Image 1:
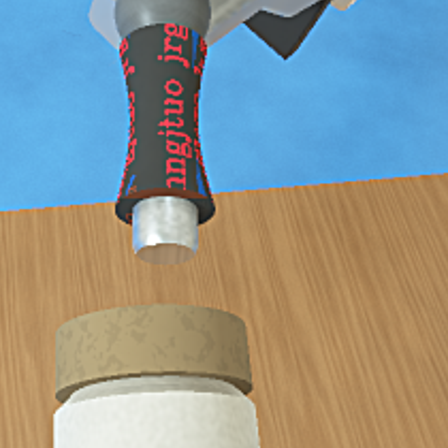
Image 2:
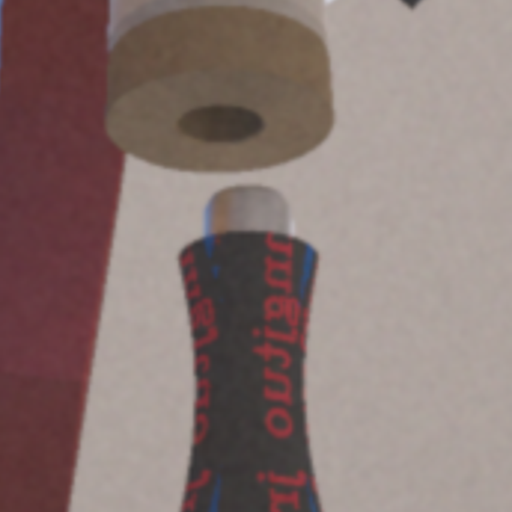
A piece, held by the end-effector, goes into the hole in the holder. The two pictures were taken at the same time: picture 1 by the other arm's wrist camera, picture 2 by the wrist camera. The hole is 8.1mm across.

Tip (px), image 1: (165, 254)
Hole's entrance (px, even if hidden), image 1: (150, 332)
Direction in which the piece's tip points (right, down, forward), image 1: [-0.02, 0.82, -0.57]
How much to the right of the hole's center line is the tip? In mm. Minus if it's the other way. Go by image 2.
2.4
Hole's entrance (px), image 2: (220, 126)
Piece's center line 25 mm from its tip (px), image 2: (250, 490)
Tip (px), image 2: (247, 201)
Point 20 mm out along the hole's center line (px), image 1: (142, 174)
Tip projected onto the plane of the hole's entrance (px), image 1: (170, 327)
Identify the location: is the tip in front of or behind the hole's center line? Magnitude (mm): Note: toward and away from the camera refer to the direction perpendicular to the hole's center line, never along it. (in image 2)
In front, 1.7 mm
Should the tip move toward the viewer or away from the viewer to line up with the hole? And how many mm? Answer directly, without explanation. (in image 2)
Away, 1.7 mm
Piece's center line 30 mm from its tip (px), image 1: (163, 51)
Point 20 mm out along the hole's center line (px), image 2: (224, 331)
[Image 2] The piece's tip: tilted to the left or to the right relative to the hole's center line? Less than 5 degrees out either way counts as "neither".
neither
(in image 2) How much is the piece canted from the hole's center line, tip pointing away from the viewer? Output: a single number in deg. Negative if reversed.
3
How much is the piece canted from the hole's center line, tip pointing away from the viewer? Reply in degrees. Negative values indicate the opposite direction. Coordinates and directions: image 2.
3
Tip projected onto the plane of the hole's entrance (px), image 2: (245, 117)
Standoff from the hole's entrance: 8.6 mm
